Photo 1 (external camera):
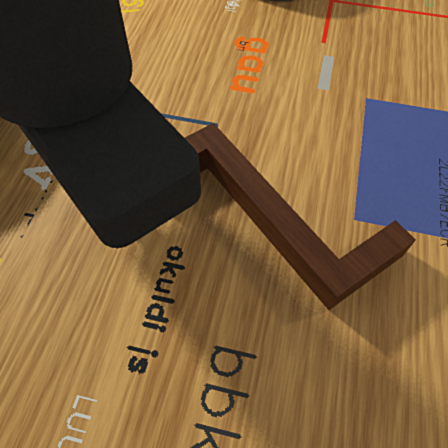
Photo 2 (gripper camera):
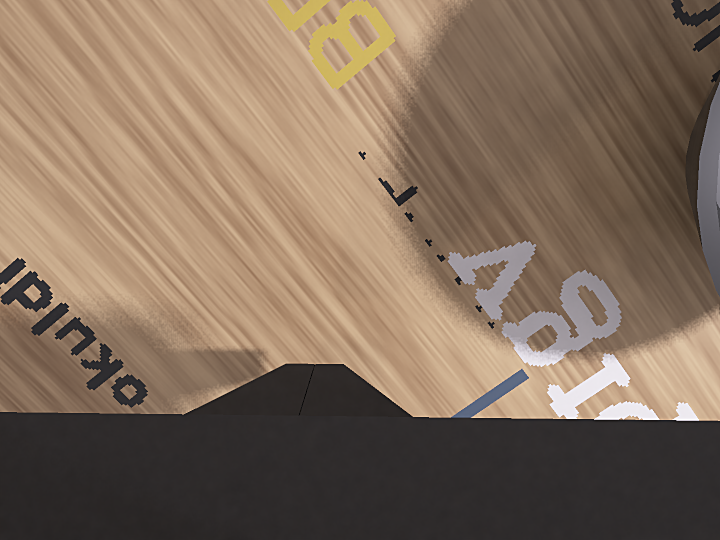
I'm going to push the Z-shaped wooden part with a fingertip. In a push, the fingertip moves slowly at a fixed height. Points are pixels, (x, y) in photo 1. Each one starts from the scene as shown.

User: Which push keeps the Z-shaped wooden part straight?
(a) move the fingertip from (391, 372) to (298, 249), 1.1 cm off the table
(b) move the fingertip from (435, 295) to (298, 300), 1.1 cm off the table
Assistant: (a)

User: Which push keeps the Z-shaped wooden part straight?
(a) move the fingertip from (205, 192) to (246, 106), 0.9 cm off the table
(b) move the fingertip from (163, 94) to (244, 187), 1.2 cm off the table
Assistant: (b)

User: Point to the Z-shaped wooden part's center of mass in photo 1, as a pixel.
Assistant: (266, 208)

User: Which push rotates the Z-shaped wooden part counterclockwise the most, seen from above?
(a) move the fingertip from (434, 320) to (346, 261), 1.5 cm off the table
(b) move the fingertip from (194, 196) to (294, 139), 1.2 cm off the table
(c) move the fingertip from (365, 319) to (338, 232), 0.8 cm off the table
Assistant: (c)

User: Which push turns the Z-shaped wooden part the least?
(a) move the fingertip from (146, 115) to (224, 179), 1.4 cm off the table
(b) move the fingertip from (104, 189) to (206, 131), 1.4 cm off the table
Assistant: (a)

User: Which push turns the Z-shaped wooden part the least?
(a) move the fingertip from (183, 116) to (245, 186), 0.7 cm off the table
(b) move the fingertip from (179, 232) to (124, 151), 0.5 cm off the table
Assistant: (a)
